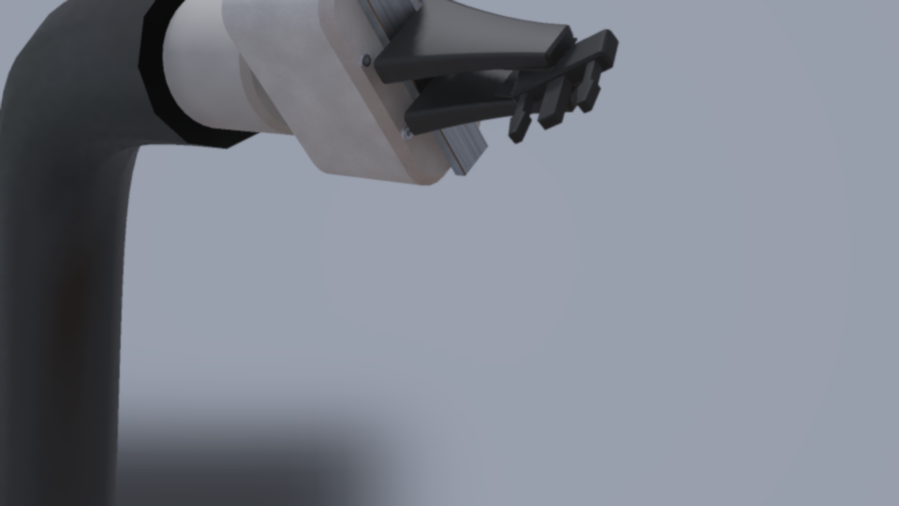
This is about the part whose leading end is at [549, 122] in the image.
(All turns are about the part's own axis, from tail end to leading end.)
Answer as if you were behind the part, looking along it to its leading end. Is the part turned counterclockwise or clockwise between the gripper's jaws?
clockwise
